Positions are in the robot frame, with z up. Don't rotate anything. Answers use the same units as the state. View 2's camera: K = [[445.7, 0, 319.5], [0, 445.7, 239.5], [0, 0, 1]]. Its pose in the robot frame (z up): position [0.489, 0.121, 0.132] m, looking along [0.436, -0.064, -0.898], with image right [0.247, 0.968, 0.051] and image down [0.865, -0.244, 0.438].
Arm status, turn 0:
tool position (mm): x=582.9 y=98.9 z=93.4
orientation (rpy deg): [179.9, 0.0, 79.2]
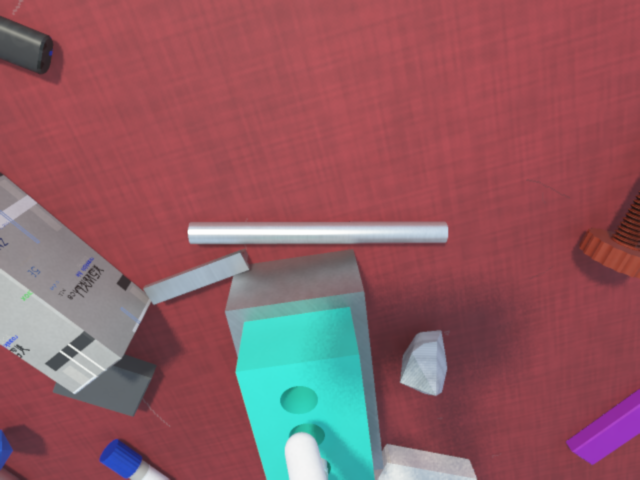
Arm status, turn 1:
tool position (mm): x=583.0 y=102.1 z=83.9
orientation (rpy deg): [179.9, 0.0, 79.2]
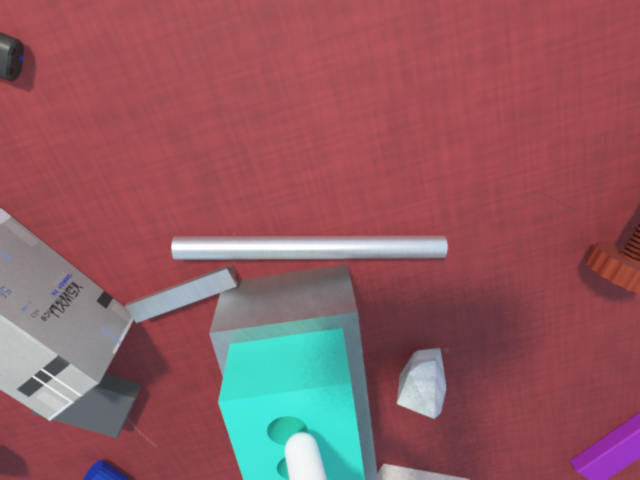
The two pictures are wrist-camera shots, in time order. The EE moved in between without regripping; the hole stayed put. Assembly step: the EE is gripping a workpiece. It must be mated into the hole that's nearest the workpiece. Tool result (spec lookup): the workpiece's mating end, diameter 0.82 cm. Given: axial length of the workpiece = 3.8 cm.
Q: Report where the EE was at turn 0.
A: x=582.9 y=98.9 z=93.4

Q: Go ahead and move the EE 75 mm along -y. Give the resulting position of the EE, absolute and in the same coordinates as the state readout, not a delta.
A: x=583.0 y=27.1 z=83.9
